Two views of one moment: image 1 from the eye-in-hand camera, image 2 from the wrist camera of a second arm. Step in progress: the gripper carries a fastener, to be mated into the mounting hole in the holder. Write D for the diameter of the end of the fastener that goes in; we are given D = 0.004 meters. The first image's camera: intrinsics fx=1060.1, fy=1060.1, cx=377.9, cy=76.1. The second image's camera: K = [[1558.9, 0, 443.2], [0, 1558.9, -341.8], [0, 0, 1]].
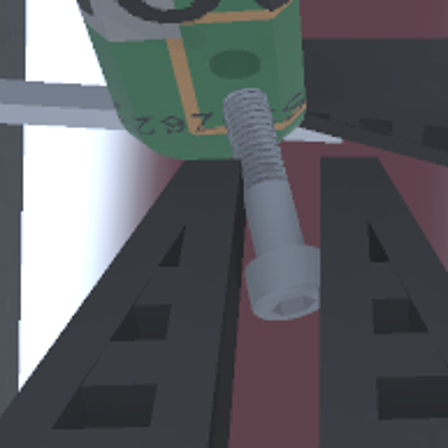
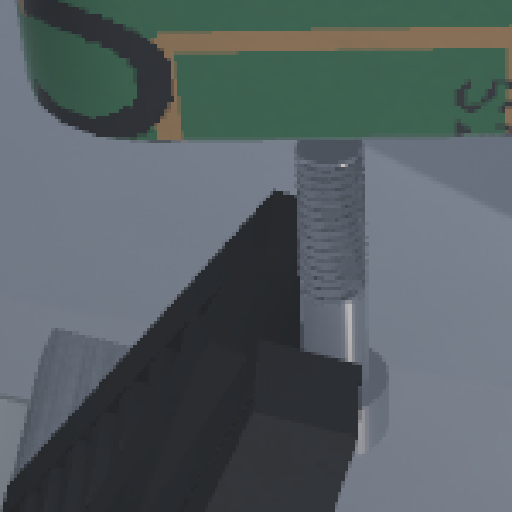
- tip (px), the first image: (244, 100)
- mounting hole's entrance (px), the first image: (235, 64)
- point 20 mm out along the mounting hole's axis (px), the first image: (240, 283)
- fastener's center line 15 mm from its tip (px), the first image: (282, 258)
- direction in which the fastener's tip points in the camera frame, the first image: [-0.26, -0.82, 0.51]
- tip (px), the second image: (329, 145)
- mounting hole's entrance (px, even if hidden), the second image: (313, 94)
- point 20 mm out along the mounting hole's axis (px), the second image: (326, 350)
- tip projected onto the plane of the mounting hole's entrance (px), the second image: (327, 102)
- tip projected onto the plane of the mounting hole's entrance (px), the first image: (243, 69)
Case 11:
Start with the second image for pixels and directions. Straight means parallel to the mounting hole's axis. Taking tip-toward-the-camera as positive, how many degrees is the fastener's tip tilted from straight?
-10.0 degrees
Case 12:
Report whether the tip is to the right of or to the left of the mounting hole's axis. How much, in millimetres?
right, 1 mm
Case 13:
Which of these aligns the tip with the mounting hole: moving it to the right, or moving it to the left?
left
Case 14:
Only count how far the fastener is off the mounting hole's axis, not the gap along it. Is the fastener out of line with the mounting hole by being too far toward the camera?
Yes
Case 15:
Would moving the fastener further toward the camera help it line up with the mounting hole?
No
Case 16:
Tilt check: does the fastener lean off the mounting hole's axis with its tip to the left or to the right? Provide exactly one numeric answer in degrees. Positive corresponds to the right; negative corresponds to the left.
0.9
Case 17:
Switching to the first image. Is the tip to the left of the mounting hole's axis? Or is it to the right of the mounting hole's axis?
right
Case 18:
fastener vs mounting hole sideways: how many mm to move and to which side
1 mm, left
